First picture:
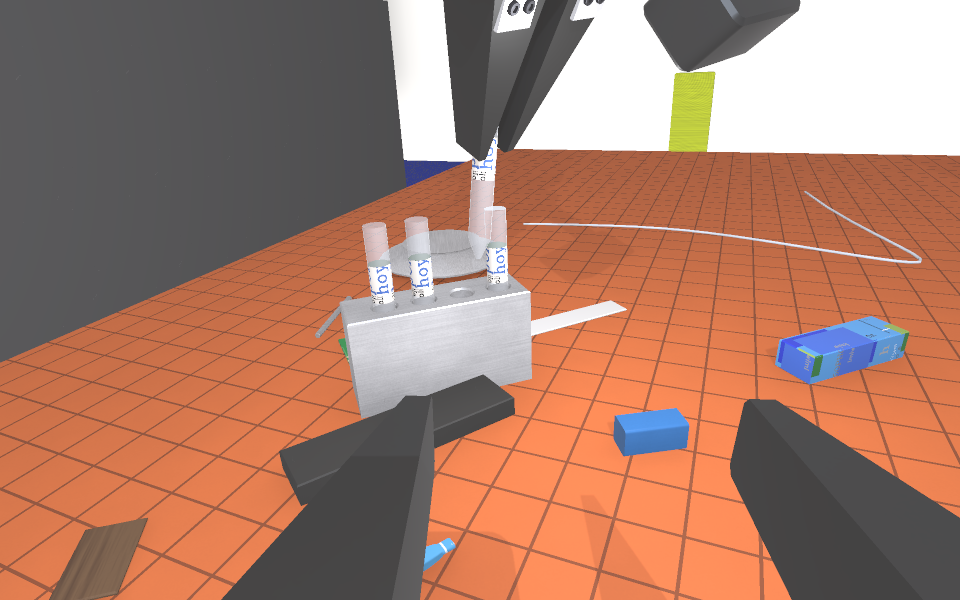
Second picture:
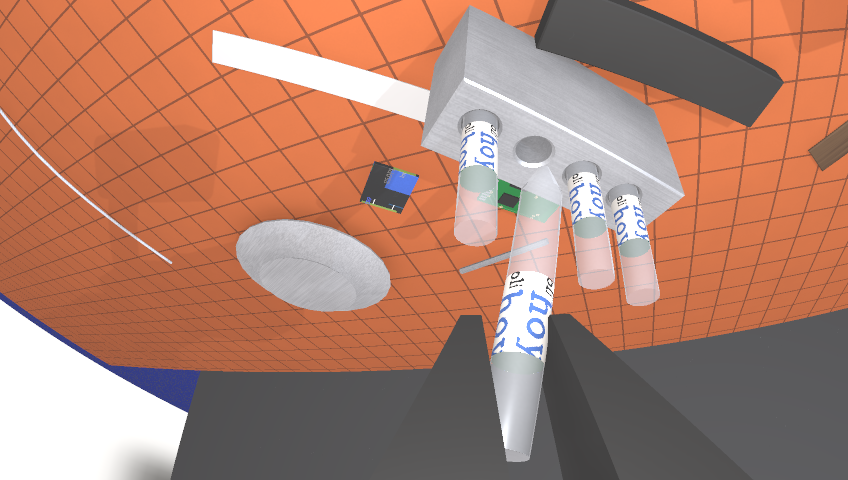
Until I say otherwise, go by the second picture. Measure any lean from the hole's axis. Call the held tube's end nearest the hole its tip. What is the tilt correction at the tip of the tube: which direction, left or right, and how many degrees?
Left, 8°
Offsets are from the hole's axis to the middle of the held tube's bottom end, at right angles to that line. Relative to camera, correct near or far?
Far
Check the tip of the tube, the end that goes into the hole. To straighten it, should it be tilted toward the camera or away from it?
Toward the camera
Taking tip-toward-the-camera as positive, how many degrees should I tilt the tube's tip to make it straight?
2 degrees
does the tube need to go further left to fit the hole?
yes
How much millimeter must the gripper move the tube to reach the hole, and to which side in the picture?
2.6 mm to the left
